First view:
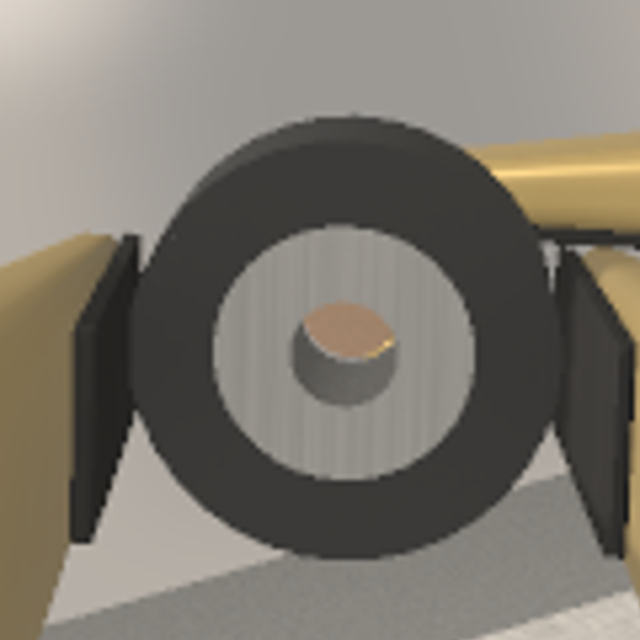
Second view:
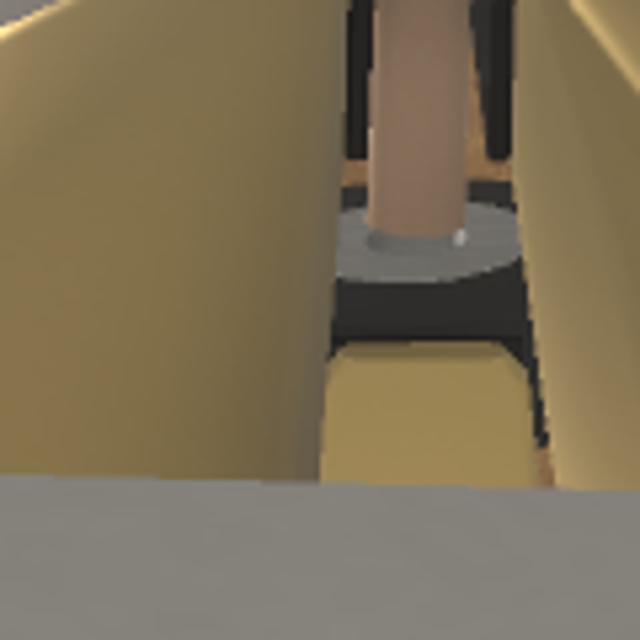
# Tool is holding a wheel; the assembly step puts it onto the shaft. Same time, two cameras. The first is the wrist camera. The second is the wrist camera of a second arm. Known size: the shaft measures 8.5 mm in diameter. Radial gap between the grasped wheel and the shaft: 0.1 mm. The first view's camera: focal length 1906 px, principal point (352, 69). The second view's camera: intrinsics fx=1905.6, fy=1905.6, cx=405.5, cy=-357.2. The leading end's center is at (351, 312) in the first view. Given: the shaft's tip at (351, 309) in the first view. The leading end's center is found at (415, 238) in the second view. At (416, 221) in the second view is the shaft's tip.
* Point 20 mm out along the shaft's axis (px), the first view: (341, 361)
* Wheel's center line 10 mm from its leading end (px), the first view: (345, 347)
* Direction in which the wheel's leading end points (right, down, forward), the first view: [0.05, -0.15, 0.99]
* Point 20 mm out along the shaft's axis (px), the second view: (409, 452)
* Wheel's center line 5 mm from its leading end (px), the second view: (418, 296)
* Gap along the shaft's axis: 1.5 mm
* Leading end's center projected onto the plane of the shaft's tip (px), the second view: (416, 221)
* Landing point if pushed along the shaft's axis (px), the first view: (352, 309)
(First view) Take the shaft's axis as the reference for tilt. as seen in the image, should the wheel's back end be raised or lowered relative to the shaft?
it should be raised.
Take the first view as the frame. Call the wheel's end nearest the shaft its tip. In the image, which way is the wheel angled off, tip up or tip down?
Tip up
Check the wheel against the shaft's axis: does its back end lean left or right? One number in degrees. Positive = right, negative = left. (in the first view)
-1
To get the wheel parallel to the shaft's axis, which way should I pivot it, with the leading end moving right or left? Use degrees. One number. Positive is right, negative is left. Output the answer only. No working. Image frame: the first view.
-1
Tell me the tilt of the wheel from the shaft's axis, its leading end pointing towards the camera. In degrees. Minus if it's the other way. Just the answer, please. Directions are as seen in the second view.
1
